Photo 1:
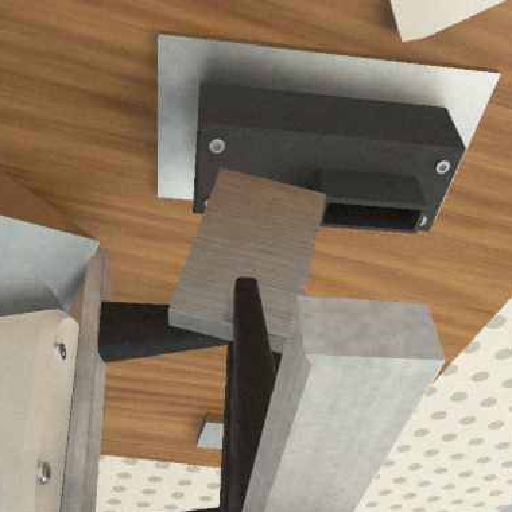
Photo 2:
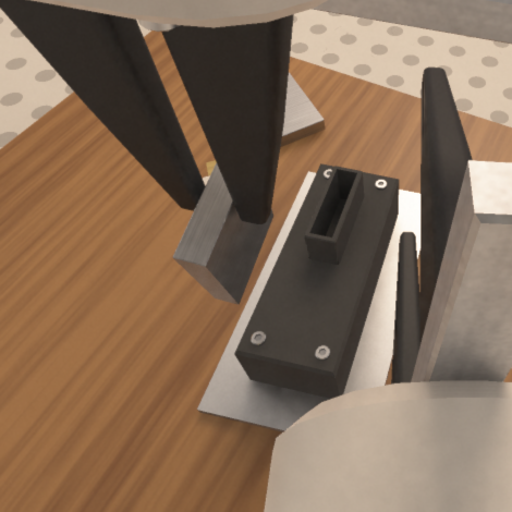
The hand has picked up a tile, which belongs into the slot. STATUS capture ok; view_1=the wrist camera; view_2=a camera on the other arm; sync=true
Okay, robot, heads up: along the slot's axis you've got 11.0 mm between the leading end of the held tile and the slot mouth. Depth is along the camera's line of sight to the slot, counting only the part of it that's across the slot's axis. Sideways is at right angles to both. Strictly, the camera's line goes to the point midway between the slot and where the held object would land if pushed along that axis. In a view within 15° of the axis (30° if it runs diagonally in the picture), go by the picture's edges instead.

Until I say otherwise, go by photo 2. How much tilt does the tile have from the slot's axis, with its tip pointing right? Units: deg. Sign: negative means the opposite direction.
-1

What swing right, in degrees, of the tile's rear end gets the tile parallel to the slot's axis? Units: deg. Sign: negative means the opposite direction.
-1

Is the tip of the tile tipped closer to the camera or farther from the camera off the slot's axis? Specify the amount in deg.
farther, 17°

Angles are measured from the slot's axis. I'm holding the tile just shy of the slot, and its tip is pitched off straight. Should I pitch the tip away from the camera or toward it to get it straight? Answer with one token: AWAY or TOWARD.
TOWARD

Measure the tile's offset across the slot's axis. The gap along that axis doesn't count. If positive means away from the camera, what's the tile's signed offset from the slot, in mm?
-19 mm
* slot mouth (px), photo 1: (371, 216)
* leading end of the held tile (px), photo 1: (271, 189)
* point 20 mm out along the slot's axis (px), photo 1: (384, 265)
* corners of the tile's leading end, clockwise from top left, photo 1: (220, 167), (326, 193), (321, 211), (219, 186)
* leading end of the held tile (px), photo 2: (245, 255)
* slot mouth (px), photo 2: (334, 201)
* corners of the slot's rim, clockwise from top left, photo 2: (336, 168), (357, 172), (332, 237), (309, 233)
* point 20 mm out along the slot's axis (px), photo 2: (328, 161)
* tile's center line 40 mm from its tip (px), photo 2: (217, 205)
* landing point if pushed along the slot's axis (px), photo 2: (253, 275)
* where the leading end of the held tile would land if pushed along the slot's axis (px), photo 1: (269, 163)

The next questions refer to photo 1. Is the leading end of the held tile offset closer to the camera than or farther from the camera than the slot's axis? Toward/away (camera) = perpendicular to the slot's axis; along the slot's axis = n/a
closer

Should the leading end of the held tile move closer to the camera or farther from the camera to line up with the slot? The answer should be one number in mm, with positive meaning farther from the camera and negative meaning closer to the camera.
24
